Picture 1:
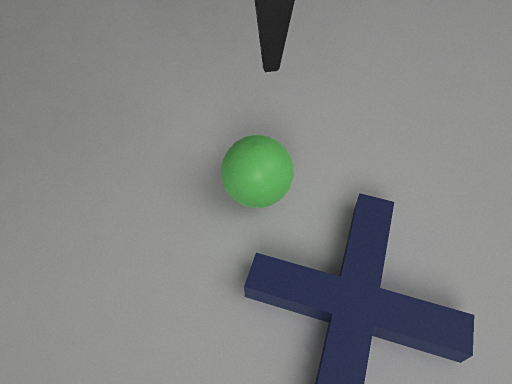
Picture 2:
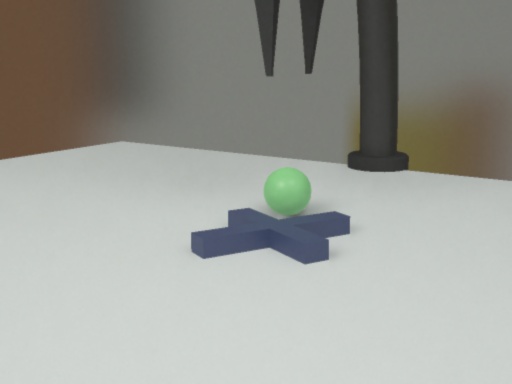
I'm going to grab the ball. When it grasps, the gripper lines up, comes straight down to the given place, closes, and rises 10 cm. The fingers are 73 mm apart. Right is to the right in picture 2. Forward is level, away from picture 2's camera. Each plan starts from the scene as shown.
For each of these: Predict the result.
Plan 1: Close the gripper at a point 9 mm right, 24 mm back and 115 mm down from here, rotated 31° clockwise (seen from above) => It slips out as the fingers close.
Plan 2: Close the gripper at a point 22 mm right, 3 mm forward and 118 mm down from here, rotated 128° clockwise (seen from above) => It slips out as the fingers close.
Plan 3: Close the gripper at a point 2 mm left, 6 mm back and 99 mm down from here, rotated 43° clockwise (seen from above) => It slips out of the fingers as they lift.
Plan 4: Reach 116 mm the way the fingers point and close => It's held firmly, and lifts cleanly.
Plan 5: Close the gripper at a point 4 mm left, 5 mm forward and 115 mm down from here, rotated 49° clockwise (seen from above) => It's held firmly, and lifts cleanly.
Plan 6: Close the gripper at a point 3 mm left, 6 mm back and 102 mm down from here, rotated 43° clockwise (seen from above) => It slips out of the fingers as they lift.
